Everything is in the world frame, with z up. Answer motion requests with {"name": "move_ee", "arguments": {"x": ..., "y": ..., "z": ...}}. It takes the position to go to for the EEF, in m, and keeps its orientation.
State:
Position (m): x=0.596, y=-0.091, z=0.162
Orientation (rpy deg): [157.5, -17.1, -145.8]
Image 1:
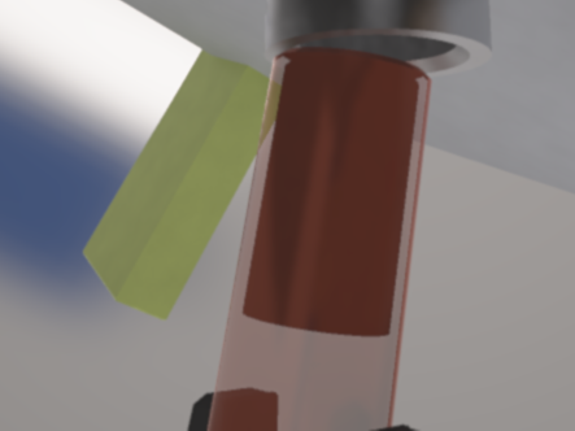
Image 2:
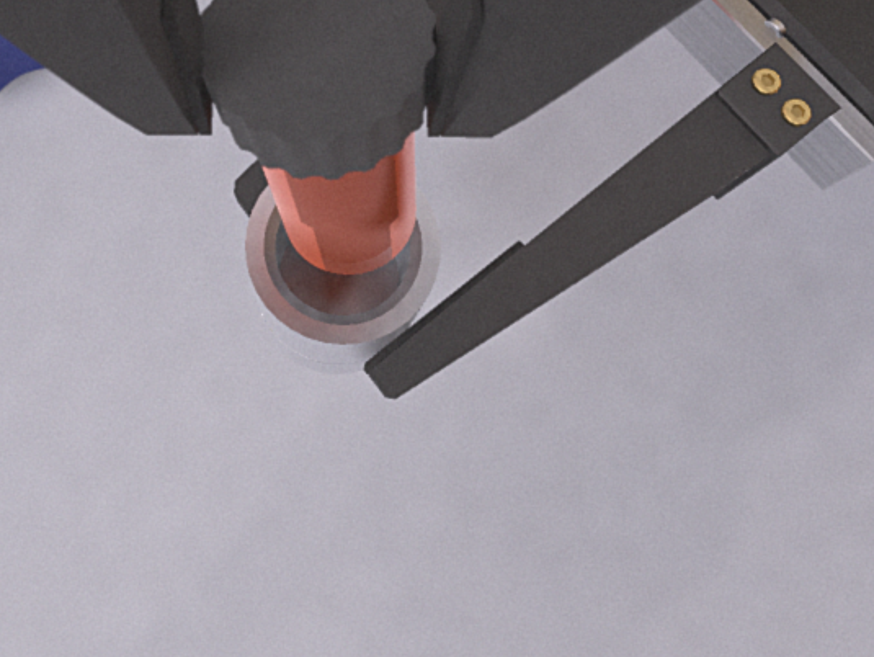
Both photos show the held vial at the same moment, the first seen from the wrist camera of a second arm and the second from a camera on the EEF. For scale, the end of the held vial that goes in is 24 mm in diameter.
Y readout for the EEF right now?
-0.091
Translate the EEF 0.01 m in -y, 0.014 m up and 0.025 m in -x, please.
{"name": "move_ee", "arguments": {"x": 0.571, "y": -0.101, "z": 0.176}}
